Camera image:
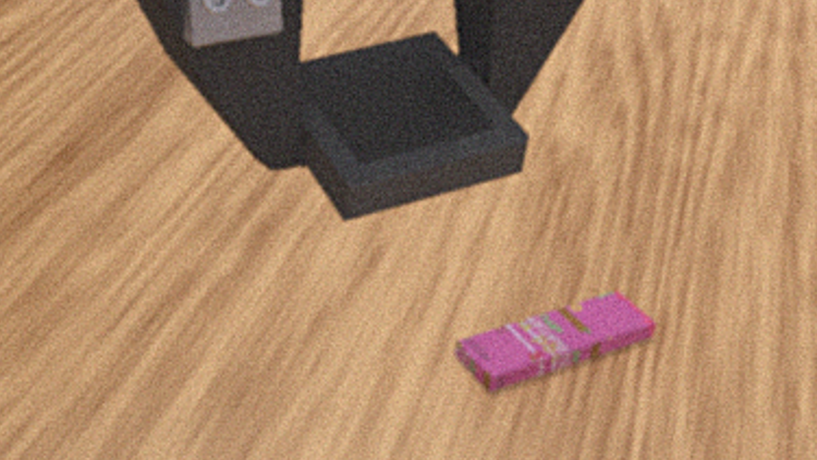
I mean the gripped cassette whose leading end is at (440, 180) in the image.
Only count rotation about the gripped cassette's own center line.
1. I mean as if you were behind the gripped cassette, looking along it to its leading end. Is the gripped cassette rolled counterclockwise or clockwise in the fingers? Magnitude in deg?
3 degrees clockwise

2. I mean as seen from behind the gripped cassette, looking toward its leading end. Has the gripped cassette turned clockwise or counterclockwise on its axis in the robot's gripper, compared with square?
clockwise

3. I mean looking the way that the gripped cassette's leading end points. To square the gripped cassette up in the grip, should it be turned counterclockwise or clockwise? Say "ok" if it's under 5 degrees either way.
ok

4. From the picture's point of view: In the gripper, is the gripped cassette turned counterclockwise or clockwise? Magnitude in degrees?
3 degrees counterclockwise
